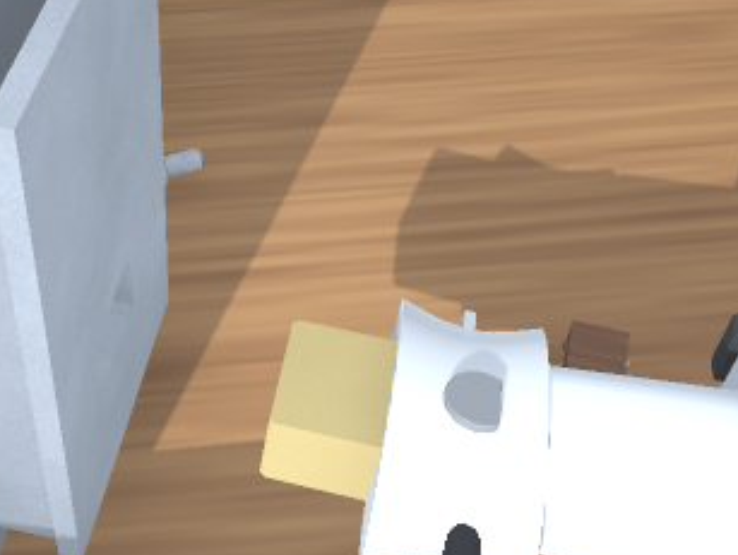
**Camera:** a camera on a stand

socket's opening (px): (113, 328)
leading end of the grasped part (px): (276, 395)
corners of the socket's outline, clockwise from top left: (129, 254), (133, 304), (97, 403), (92, 355)
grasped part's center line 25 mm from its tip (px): (420, 428)
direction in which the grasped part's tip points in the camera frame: [-0.97, -0.21, 0.12]
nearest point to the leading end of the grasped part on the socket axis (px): (288, 360)
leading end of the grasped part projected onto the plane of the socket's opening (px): (91, 360)
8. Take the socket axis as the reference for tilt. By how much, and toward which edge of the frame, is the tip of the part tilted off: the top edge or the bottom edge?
2° toward the top edge
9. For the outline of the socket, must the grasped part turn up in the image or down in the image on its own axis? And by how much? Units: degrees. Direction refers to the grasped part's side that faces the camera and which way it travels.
6° down
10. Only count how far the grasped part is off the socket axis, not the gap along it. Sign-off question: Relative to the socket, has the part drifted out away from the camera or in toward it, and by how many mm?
In toward the camera, 13.4 mm
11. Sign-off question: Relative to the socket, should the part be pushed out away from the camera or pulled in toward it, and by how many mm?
Out away from the camera, 13.4 mm
